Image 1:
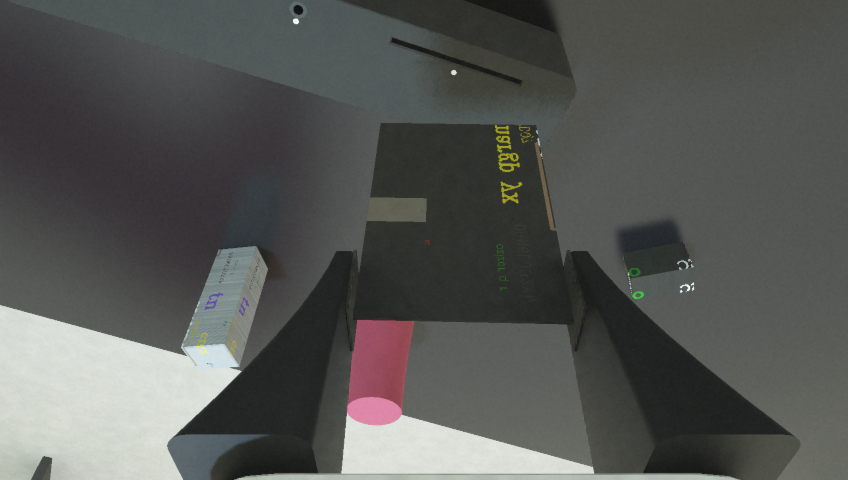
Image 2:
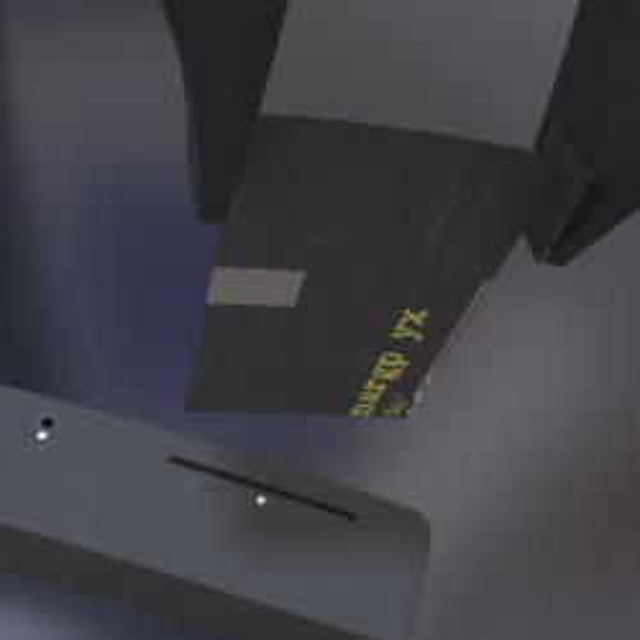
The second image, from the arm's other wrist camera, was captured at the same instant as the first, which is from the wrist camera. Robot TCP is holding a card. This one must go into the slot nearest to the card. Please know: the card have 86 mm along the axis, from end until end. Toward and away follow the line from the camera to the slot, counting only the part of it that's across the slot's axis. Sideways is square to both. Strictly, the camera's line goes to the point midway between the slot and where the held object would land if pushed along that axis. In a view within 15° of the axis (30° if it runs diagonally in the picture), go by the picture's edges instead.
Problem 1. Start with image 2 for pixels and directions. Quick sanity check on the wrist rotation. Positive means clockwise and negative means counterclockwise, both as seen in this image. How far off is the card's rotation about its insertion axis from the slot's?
-19°

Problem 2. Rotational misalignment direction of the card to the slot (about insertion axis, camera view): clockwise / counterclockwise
counterclockwise

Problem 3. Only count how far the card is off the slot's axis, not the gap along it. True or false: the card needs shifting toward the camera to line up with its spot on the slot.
False
